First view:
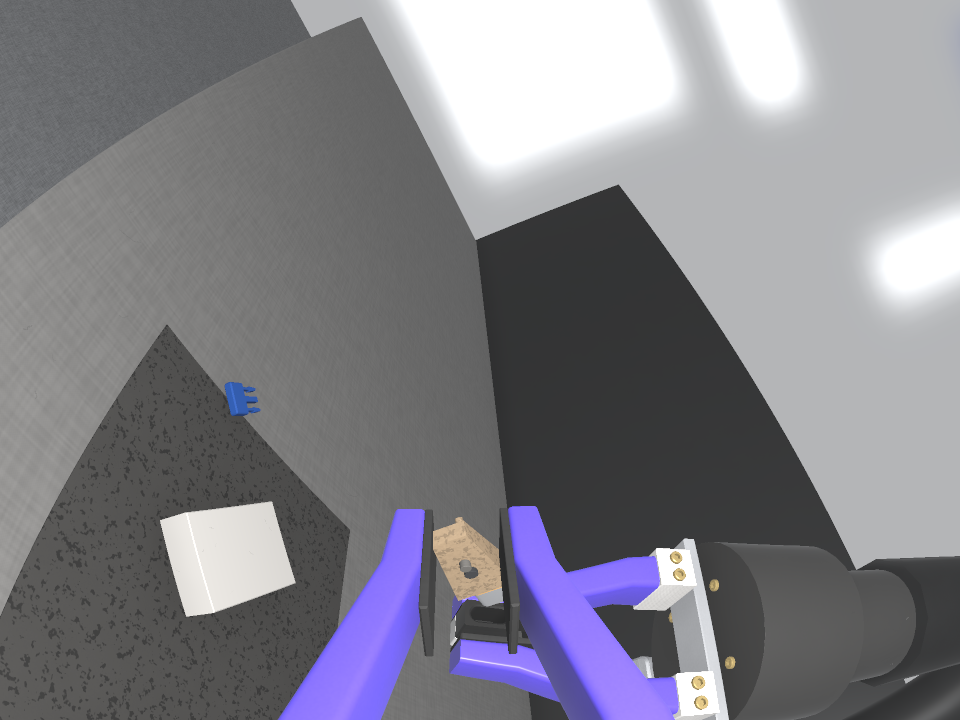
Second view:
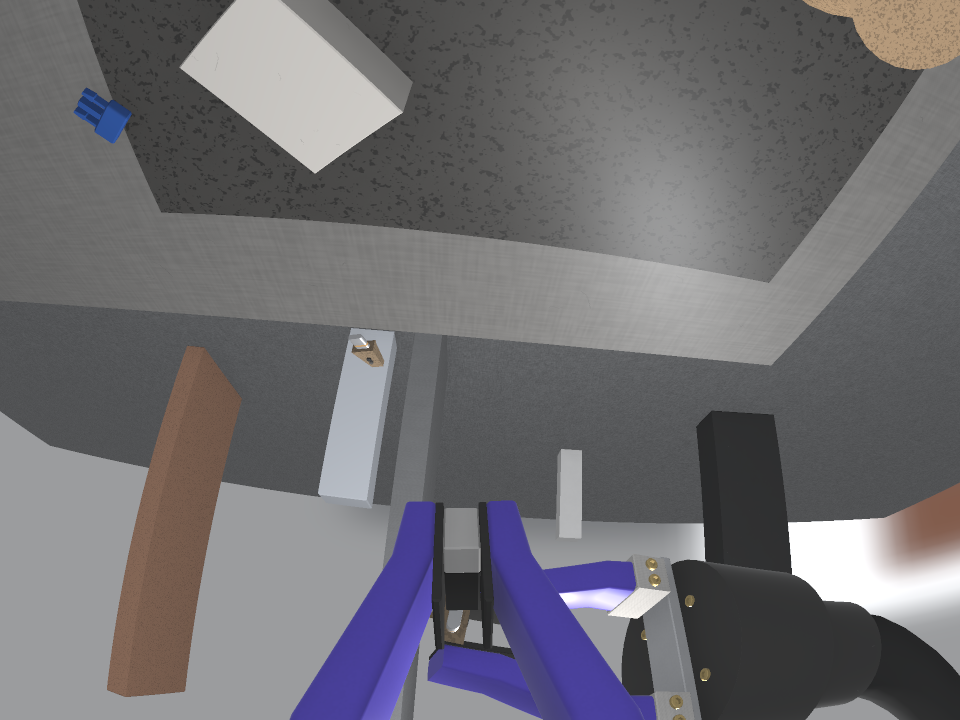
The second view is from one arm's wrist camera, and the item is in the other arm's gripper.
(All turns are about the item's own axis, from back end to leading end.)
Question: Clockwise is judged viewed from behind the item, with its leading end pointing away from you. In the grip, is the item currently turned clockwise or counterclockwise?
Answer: counterclockwise
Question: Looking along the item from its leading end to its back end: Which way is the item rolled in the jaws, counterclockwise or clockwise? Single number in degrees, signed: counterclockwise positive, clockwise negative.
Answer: -7.5
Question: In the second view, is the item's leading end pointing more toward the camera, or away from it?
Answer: toward
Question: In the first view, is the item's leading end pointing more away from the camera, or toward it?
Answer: away
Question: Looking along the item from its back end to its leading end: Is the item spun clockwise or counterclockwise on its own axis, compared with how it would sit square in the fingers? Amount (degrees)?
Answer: counterclockwise, 7.5°
